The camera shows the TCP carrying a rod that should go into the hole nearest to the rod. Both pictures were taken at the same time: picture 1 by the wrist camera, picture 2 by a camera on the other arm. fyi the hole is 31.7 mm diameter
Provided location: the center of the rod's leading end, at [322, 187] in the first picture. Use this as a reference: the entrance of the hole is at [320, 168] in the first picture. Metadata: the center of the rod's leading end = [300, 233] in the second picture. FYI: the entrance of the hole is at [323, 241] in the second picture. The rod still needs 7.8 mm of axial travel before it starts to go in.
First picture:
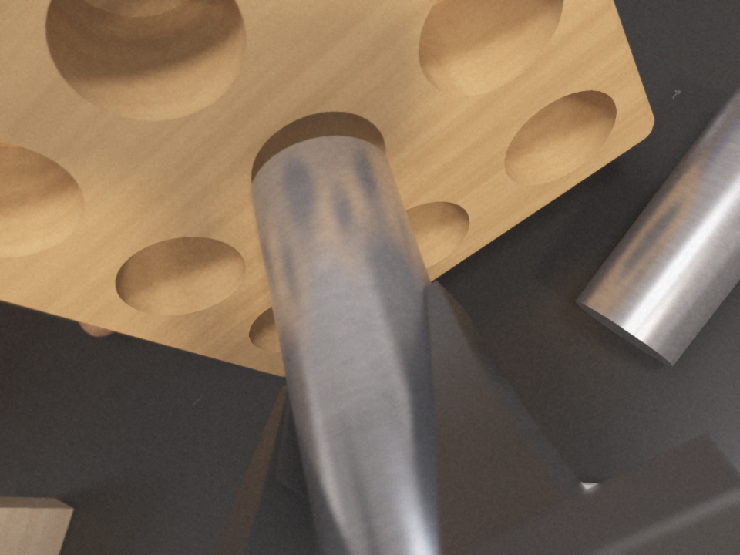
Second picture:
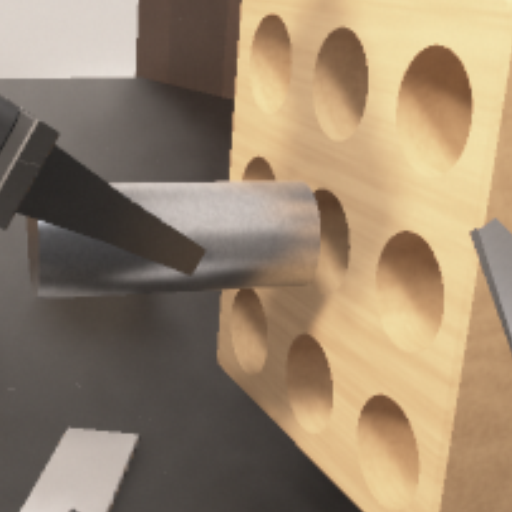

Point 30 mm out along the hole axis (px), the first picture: [362, 270]
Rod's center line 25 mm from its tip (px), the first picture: [348, 284]
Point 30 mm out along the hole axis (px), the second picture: [231, 246]
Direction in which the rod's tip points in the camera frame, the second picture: [0.94, -0.05, 0.34]
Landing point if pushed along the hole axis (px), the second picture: [324, 232]
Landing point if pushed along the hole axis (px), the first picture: [312, 162]
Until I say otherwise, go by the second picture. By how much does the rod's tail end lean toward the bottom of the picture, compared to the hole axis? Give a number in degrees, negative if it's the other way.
-1
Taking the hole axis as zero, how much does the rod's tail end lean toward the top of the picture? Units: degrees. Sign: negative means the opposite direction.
1
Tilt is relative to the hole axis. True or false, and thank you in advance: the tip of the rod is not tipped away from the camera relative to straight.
True
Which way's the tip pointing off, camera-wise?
Toward the camera.
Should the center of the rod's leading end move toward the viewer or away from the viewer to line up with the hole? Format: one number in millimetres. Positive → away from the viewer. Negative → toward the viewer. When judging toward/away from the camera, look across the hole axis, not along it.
0.8
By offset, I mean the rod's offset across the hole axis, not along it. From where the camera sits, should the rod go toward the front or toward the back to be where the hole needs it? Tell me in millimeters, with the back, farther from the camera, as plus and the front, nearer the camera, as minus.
+0.8 mm
